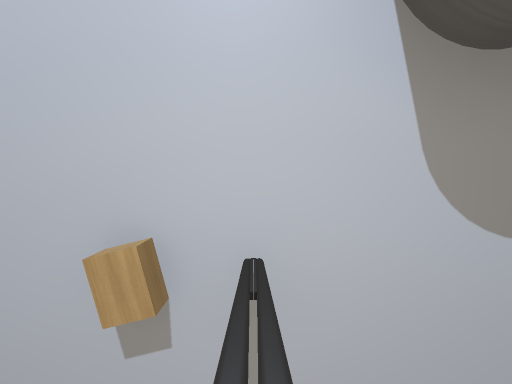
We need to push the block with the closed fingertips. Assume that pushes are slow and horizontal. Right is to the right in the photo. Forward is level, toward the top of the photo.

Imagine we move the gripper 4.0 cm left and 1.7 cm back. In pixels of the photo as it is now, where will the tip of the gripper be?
[156, 303]

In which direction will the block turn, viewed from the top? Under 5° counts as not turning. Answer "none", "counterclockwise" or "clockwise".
clockwise

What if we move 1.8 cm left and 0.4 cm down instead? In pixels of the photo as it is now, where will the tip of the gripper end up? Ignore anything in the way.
[210, 258]
